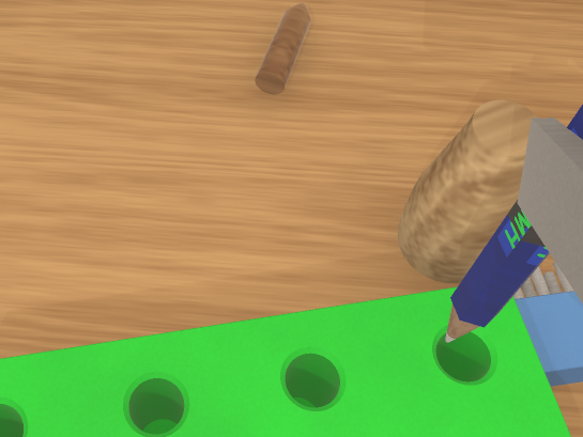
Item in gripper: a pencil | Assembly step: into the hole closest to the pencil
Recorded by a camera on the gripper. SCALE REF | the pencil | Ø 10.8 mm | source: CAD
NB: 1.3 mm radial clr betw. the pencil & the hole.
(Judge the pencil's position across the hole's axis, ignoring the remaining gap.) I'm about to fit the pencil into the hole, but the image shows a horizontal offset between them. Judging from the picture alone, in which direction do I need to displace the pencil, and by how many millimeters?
Right, 4.9 mm.
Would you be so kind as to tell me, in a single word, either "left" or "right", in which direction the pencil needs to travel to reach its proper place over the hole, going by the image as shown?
right
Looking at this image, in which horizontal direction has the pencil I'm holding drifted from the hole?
To the left.
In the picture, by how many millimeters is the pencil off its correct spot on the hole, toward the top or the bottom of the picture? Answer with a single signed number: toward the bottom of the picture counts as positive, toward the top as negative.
-2.0 mm
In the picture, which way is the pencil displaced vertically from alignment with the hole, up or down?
Up
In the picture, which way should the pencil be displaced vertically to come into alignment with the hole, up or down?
Down
